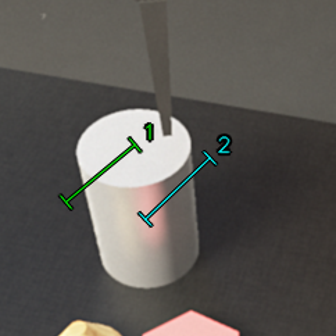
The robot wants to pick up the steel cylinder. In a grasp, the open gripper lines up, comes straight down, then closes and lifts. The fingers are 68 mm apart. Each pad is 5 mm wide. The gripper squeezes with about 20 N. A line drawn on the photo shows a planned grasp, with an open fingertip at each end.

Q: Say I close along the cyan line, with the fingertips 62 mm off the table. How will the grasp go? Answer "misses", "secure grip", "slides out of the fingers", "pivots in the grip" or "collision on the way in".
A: collision on the way in
